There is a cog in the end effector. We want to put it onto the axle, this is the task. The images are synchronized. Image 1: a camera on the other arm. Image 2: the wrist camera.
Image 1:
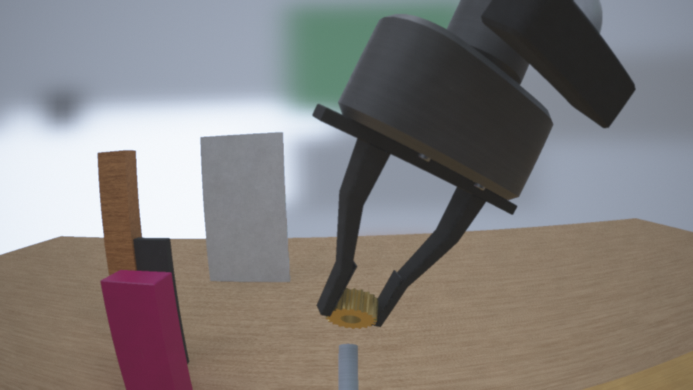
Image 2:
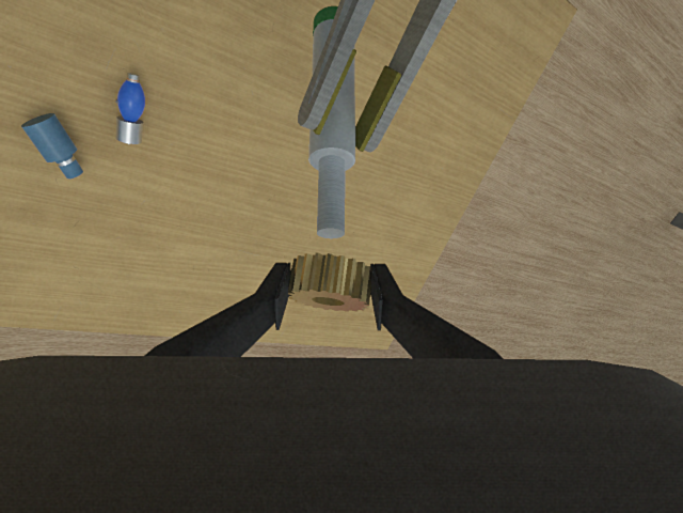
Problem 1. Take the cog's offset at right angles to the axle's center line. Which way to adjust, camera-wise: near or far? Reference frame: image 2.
Far.
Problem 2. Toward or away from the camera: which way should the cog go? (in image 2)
Away from the camera
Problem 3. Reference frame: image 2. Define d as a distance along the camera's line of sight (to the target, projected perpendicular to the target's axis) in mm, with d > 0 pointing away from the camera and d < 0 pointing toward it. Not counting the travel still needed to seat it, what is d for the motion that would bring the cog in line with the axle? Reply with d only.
3.8
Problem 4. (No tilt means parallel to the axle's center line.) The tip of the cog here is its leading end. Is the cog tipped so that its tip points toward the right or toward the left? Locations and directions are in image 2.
Its tip points toward the right.
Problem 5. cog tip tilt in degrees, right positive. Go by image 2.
7
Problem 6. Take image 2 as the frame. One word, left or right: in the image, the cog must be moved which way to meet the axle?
left
